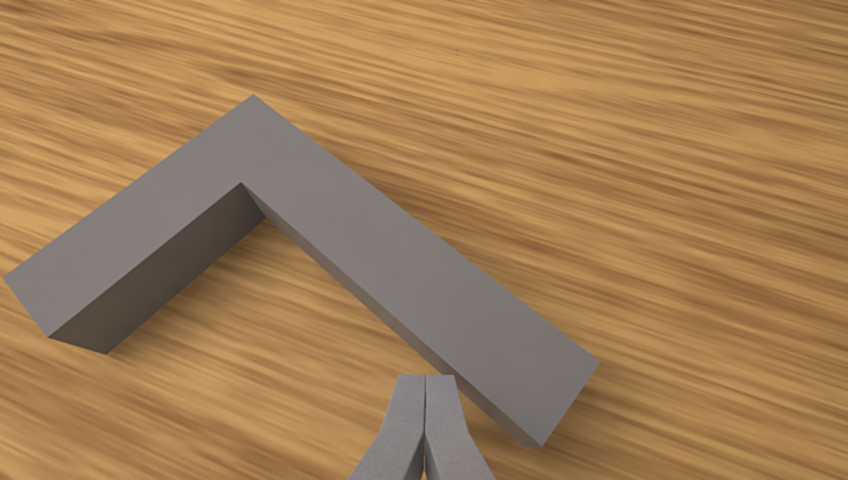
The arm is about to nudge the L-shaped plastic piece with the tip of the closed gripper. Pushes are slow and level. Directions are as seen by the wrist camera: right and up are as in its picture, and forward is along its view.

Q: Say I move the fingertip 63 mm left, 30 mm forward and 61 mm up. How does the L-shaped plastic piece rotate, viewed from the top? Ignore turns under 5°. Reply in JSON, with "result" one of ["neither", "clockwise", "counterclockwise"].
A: {"result": "neither"}

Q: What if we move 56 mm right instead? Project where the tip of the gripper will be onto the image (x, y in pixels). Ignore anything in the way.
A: [633, 391]

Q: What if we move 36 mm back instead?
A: [427, 459]

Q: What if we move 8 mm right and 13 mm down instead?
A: [455, 440]

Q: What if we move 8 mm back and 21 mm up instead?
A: [426, 317]
